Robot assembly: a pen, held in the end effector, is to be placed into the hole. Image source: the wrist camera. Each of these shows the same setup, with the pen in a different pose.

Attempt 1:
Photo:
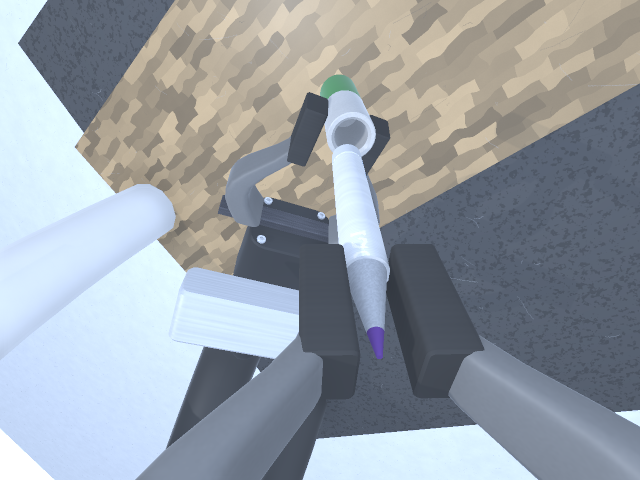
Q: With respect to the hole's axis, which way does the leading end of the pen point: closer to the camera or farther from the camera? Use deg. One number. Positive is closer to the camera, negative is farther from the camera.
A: -2
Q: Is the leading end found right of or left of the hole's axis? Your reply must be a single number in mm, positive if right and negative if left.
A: -3.9
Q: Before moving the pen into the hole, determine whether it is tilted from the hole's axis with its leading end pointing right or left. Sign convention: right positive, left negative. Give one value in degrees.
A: 2
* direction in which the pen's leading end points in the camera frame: [0.02, -0.58, 0.81]

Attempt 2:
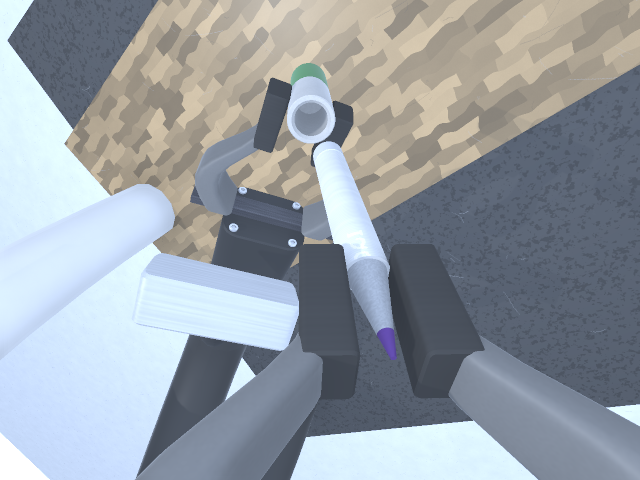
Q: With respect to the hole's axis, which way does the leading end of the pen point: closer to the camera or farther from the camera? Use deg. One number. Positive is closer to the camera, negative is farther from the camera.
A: 1
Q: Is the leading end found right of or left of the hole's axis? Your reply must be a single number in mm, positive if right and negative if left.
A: 4.7
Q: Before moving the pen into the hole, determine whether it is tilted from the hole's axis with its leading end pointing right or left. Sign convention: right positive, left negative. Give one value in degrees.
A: -4
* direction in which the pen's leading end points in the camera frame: [-0.09, -0.59, 0.80]

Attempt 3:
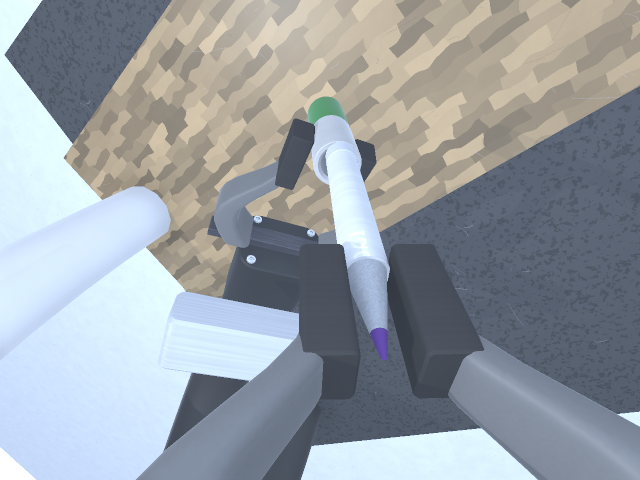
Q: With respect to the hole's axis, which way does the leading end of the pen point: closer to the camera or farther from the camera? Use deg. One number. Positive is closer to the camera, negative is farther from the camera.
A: 0
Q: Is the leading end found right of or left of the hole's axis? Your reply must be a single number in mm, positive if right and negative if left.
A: 1.8
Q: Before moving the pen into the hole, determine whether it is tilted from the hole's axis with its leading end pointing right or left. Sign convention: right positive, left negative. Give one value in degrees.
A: 1
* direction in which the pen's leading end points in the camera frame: [-0.02, -0.59, 0.80]

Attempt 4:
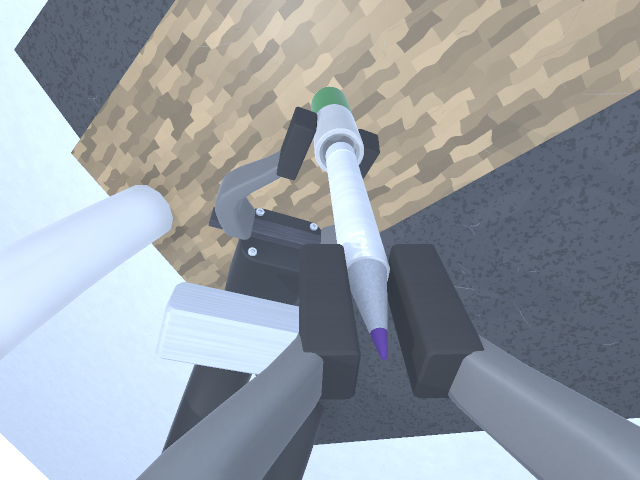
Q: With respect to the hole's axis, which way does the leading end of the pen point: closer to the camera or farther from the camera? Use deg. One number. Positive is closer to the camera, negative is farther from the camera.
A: 0
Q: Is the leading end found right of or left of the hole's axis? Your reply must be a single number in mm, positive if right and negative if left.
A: 0.0
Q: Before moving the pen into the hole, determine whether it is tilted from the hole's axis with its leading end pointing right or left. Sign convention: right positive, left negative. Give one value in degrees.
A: 0
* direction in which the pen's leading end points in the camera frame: [-0.02, -0.59, 0.80]

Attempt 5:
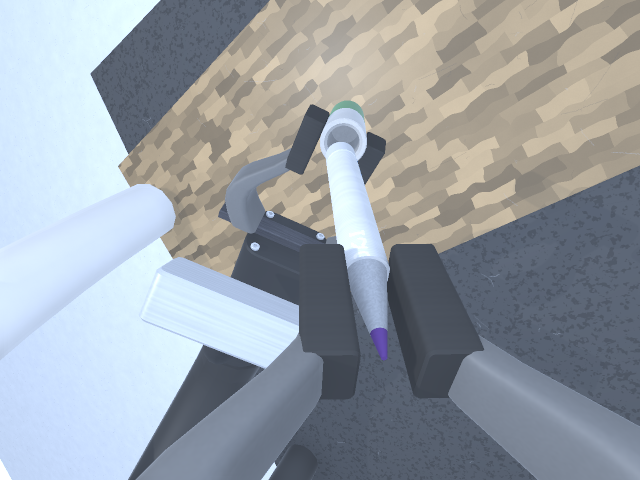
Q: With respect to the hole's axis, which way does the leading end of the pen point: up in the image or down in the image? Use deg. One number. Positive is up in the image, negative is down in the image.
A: 9
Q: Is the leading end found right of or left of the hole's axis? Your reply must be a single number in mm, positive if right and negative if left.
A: -0.8
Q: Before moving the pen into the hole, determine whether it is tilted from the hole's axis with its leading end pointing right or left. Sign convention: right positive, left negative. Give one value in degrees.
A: -8
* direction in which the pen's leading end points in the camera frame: [-0.02, -0.59, 0.80]

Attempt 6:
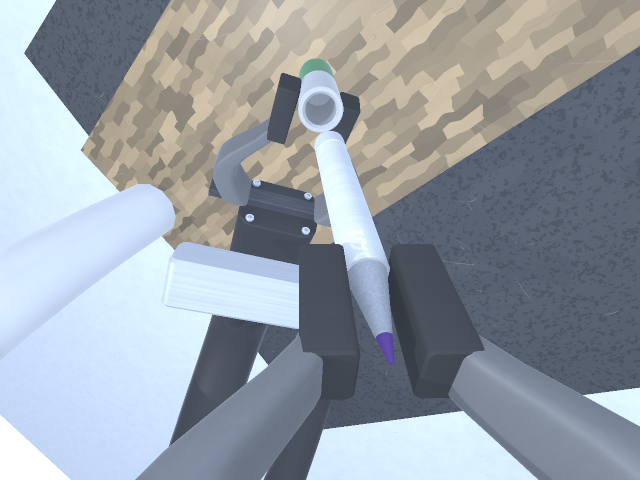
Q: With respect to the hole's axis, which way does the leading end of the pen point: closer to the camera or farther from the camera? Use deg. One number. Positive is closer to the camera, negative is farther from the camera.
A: 5
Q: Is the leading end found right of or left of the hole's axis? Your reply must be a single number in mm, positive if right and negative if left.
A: 1.1
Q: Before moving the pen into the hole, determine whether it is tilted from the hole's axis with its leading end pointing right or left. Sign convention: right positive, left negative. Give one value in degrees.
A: -3
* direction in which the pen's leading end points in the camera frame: [-0.09, -0.65, 0.76]

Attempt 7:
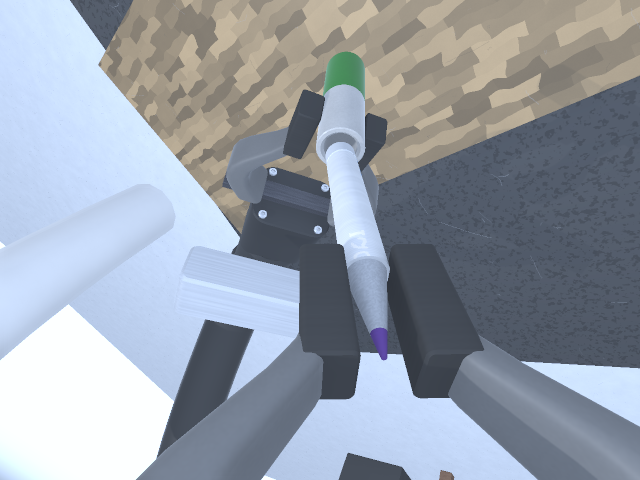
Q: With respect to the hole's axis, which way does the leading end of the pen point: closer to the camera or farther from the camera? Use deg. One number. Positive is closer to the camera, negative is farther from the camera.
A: -15
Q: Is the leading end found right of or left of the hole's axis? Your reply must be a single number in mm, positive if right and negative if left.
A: 0.0
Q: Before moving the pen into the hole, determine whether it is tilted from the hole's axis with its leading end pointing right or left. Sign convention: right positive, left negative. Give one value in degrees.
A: -7
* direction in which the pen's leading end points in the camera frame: [-0.02, -0.59, 0.80]

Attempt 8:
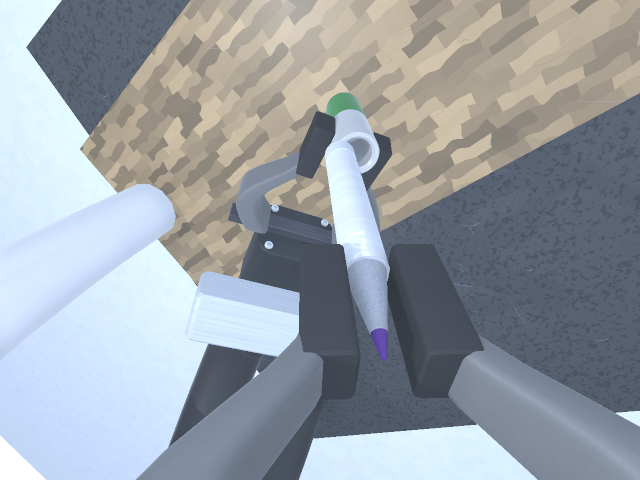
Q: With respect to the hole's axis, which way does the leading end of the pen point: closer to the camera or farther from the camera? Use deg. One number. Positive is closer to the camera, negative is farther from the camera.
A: 0
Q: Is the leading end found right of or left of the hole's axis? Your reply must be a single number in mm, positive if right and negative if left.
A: -6.6
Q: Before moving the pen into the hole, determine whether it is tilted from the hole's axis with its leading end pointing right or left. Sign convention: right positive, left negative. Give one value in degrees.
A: 0
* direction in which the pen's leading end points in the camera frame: [-0.02, -0.60, 0.80]
